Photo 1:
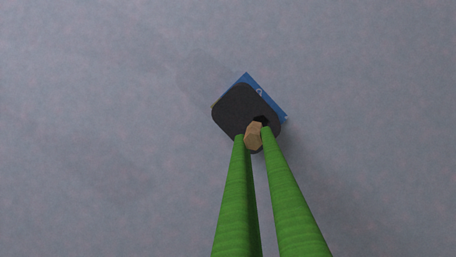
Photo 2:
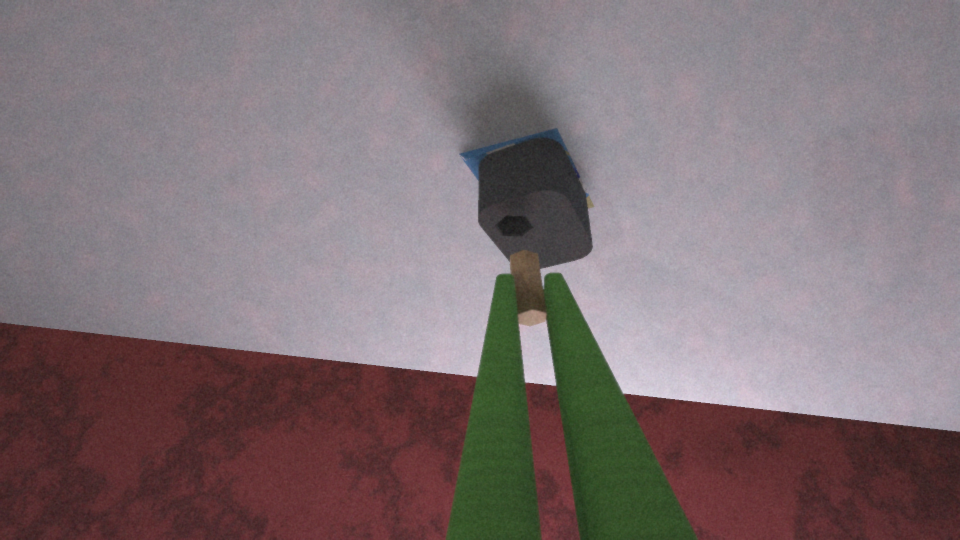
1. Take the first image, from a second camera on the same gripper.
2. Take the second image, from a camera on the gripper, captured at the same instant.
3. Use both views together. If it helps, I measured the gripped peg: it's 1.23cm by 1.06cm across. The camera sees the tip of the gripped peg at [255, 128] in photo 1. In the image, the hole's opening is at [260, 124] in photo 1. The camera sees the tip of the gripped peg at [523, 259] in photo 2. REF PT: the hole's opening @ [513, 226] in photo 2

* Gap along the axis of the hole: 15 mm
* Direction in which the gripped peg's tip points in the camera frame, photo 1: [0.15, -0.32, 0.94]
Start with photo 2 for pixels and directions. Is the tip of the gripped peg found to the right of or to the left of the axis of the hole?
Right
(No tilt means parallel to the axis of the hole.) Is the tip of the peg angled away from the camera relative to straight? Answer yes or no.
yes
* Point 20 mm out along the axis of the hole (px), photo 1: [260, 130]
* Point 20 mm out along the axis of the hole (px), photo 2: [515, 268]
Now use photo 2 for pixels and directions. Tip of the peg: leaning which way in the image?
Left
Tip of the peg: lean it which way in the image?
Right
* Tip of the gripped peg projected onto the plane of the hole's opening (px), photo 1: [255, 123]
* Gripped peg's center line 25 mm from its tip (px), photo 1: [253, 141]
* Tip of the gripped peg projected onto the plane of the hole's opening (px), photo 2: [522, 228]
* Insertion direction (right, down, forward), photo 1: [0.11, -0.25, 0.96]
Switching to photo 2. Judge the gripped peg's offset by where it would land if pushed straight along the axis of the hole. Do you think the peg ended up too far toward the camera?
No
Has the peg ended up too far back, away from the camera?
Yes
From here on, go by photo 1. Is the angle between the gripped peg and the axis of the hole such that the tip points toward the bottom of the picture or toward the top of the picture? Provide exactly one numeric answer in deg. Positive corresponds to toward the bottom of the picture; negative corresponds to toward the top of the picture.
-4
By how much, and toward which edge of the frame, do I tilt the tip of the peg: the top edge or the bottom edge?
4° toward the bottom edge
